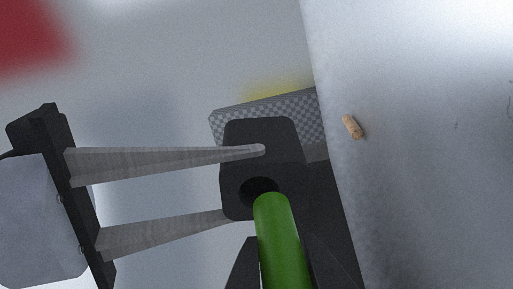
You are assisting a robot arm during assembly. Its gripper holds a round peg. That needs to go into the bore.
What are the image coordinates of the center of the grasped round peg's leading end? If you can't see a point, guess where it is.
(270, 204)
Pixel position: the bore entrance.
(259, 193)
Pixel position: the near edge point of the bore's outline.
(257, 176)
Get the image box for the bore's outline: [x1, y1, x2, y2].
[238, 176, 279, 209]
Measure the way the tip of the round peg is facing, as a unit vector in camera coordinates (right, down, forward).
[-0.09, -0.48, 0.87]
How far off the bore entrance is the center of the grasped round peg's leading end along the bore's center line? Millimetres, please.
11 mm
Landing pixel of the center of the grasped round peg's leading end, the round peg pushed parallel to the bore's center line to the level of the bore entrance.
(269, 192)
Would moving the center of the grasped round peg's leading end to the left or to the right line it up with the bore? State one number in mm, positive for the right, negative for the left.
-6
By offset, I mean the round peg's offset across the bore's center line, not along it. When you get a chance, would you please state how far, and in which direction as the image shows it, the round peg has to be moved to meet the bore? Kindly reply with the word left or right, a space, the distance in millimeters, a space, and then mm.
left 6 mm
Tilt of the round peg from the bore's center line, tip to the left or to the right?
left
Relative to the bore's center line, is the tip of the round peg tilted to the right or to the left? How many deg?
left, 3°
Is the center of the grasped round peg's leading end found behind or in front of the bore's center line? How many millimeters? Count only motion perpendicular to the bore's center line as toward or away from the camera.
0 mm
